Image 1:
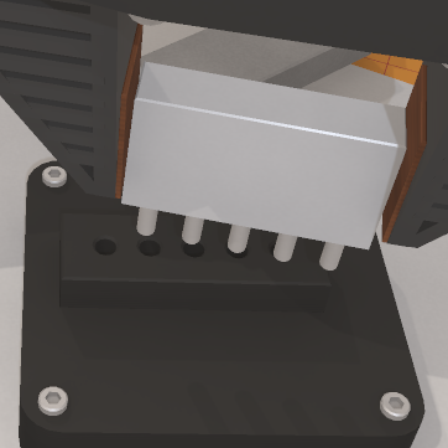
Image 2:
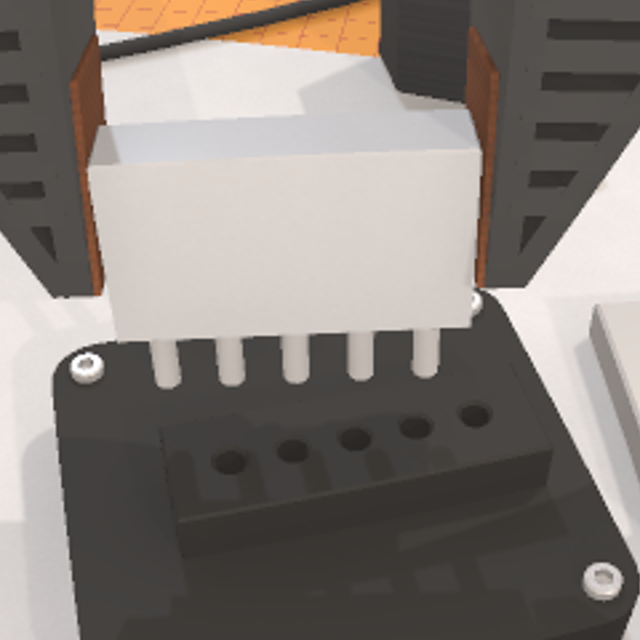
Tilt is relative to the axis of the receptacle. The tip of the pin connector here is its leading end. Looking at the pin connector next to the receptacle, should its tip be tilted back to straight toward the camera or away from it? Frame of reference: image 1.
Its tip should be tilted back toward the camera.
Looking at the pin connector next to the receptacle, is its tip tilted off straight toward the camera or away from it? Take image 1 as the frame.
Its tip is tilted off away from the camera.
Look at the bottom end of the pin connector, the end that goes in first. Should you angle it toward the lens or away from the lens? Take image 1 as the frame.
toward
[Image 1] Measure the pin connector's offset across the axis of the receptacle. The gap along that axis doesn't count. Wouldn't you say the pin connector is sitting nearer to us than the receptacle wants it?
Yes
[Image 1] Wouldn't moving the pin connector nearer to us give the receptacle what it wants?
No
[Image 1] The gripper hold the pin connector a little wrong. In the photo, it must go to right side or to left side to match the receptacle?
Left side
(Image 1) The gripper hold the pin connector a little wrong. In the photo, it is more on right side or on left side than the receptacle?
Right side
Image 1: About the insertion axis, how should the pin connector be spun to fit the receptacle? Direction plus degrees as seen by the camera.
CCW 11.7°
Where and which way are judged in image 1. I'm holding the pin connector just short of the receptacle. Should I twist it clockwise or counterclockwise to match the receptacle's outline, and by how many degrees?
Counterclockwise, 11.7 degrees.
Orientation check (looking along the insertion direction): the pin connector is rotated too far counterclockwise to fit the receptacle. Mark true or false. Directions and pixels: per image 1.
False
